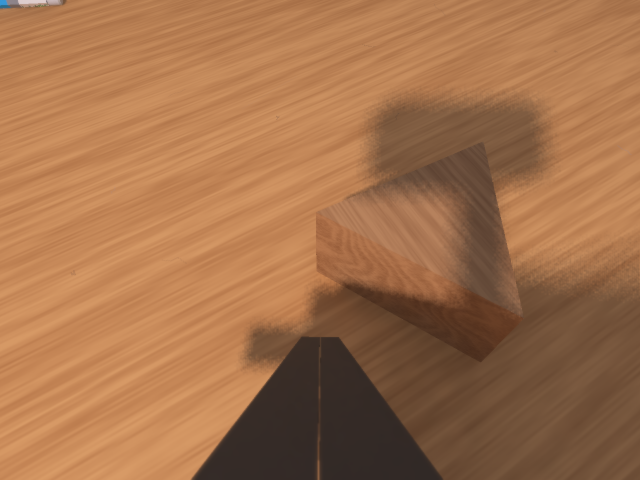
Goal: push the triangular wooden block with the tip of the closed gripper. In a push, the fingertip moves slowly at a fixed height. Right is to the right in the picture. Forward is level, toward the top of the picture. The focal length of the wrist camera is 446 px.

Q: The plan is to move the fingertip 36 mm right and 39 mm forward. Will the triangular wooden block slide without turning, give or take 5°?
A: Yes
